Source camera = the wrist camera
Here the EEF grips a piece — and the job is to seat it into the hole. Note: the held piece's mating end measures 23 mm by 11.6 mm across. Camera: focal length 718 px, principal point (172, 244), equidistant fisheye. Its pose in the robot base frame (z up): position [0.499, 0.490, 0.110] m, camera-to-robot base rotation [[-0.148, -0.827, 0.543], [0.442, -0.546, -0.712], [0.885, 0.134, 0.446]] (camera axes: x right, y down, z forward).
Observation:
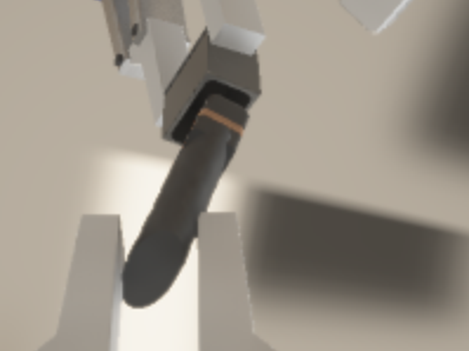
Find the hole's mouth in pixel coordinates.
(209, 117)

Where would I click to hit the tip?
(216, 127)

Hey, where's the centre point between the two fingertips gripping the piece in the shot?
(159, 235)

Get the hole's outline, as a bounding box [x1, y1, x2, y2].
[167, 77, 254, 154]

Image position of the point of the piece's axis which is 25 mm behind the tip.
(191, 181)

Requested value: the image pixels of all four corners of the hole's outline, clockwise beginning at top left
(209, 77), (254, 96), (210, 154), (167, 138)

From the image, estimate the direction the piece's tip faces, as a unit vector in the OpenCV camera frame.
[0.28, -0.64, 0.71]

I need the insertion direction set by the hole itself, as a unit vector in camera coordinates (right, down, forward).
[0.03, -0.78, 0.62]

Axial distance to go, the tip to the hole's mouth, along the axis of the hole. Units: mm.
11 mm

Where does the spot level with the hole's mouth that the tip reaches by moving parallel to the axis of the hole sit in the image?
(216, 99)

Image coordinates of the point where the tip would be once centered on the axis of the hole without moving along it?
(209, 145)

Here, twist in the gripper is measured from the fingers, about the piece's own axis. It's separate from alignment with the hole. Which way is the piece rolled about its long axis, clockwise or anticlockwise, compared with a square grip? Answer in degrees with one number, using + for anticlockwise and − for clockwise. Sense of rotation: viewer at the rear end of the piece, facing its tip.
-24.5

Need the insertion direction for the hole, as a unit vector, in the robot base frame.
[0.98, 0.00, 0.20]

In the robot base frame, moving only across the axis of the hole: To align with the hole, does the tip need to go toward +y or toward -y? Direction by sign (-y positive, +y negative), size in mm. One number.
7

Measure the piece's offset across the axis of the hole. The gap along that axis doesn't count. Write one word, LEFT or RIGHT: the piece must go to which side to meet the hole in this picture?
LEFT

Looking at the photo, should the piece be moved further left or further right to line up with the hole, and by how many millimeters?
Further left, 2 mm

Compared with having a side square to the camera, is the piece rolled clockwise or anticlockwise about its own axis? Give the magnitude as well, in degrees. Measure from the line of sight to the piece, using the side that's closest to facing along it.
3.8° clockwise

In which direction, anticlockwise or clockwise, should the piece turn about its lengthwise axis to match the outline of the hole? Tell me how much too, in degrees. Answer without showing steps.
5.4° clockwise

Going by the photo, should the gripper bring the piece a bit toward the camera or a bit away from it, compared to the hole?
A bit away from the camera, 7 mm.

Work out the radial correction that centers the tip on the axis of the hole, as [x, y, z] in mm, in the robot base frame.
[-0.3, -6.7, 1.5]

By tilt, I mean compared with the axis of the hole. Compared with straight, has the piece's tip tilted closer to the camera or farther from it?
Farther from the camera.

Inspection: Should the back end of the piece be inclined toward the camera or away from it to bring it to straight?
The back end should be inclined 10.0° away from the camera.

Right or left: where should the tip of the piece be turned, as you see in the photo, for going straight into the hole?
left

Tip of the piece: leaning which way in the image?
Right
